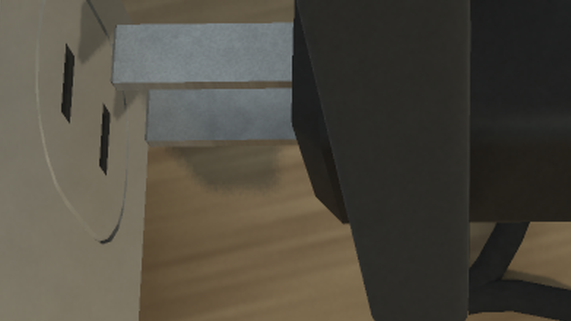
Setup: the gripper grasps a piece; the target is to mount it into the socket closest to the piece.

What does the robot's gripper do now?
Move the piece 2.4 mm toward the bottom of the picture and 3.0 mm away from the viewer. Then slide it straight in.
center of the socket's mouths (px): (87, 112)
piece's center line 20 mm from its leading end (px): (325, 86)
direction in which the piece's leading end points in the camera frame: [-1.00, 0.01, -0.01]
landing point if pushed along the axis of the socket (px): (76, 89)
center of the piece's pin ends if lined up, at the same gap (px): (140, 112)
